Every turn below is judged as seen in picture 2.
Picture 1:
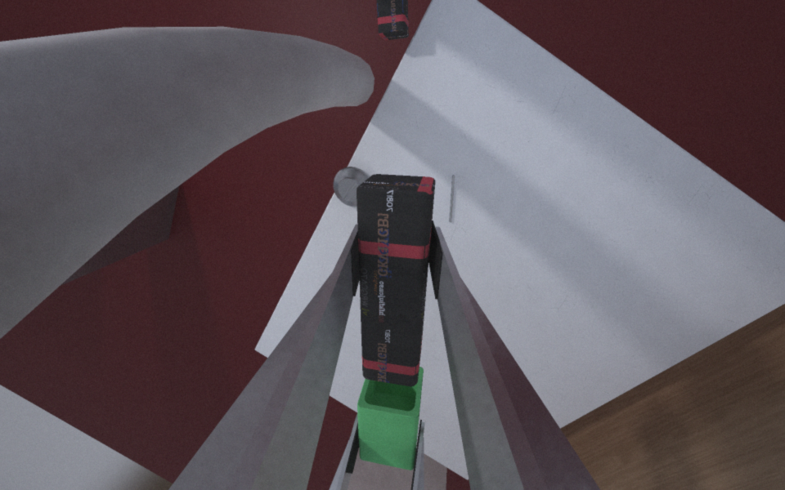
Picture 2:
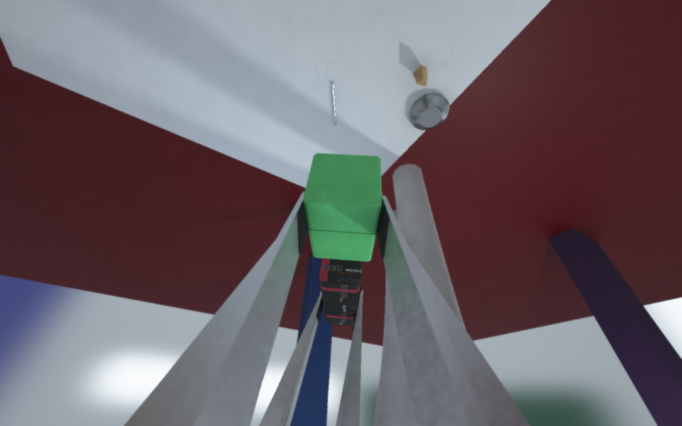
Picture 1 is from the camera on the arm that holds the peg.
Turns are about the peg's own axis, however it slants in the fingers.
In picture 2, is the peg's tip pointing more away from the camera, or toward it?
Toward

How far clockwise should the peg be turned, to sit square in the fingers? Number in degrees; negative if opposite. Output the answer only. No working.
8

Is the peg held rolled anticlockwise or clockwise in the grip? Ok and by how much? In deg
8° anticlockwise
